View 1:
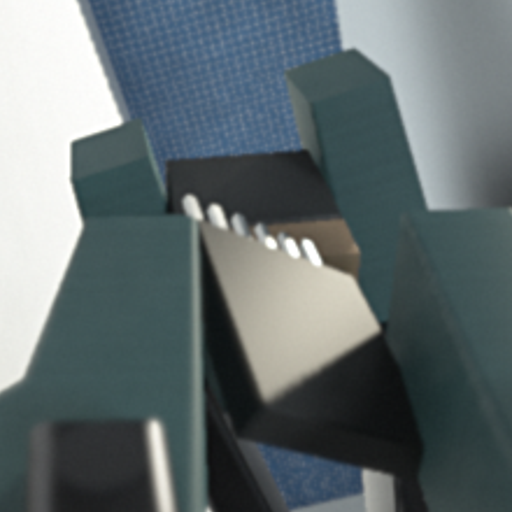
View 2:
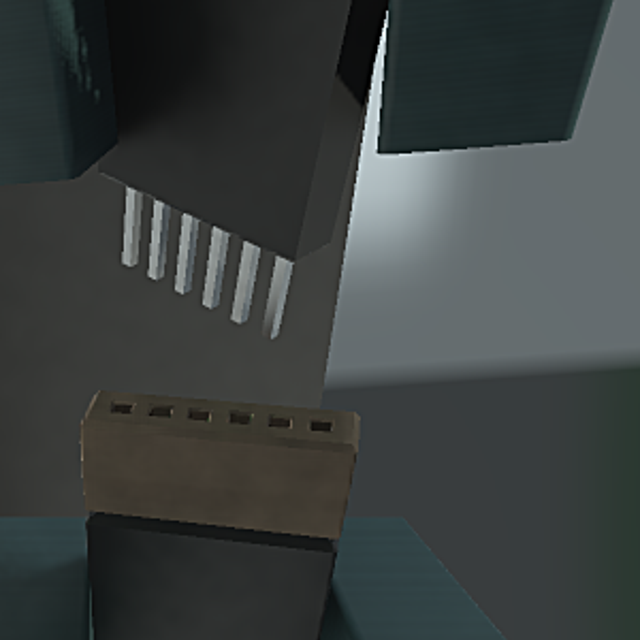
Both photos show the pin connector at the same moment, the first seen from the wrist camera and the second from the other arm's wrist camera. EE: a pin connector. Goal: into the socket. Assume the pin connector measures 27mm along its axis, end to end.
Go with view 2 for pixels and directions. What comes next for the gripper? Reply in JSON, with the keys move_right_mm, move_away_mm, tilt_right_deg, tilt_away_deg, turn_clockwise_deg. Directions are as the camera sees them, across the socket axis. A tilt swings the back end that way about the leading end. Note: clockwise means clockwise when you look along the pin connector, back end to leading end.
{"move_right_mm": 1.9, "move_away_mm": -9.5, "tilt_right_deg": -5, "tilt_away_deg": 6, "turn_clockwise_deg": -32}
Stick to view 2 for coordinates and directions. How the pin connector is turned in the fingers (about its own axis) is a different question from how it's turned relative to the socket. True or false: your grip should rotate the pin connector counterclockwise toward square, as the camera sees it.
True
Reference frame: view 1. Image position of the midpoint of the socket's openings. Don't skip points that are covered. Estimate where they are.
[273, 282]
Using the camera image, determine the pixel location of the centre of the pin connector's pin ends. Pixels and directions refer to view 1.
[248, 223]
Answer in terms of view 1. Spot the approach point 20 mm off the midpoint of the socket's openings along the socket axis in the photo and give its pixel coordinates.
[316, 419]
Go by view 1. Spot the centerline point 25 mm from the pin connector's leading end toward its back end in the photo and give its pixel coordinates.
[338, 429]
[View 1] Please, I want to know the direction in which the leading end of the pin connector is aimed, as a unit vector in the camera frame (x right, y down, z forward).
[-0.21, -0.68, 0.70]
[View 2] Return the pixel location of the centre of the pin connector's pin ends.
[196, 297]
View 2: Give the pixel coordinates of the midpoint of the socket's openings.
[219, 415]
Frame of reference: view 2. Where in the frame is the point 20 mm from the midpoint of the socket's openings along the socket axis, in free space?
[245, 28]
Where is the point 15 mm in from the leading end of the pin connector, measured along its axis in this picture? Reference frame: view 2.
[230, 35]
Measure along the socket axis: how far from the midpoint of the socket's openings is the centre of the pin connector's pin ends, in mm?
3.6 mm
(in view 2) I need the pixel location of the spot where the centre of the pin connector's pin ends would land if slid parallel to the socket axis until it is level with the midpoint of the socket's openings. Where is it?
[194, 348]
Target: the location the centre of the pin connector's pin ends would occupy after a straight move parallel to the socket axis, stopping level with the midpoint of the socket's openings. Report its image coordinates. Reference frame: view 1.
[242, 202]
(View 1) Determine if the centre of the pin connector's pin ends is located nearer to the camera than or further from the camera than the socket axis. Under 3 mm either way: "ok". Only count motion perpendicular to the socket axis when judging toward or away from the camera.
nearer
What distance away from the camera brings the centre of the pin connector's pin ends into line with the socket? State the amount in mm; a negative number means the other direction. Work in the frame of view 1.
9.7
